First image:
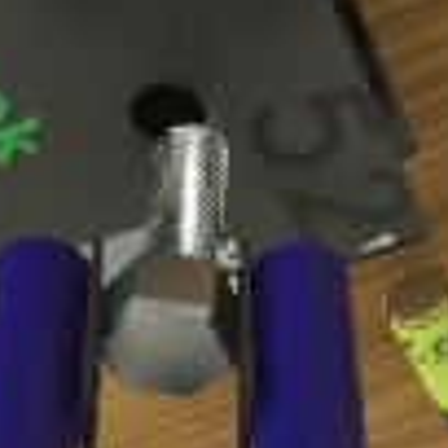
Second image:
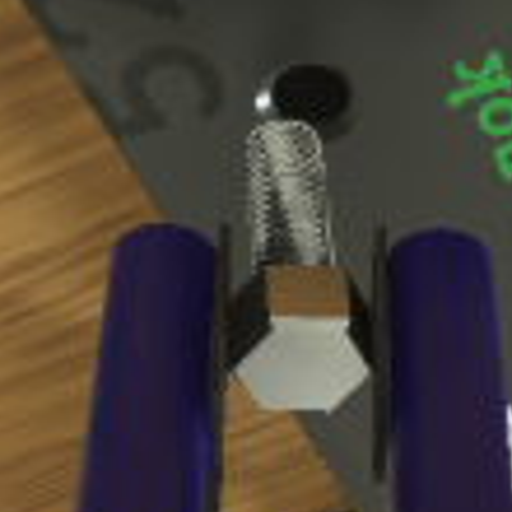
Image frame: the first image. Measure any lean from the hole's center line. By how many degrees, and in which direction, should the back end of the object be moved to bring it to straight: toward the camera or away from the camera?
2°, away from the camera

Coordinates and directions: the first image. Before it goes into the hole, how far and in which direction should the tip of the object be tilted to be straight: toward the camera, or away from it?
2° toward the camera

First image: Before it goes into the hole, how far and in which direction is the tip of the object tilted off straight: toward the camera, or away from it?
2° away from the camera

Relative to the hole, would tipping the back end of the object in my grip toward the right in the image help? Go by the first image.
Yes

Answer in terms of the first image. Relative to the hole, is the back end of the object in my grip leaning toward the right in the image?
No

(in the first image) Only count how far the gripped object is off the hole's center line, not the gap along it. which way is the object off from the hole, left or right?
right
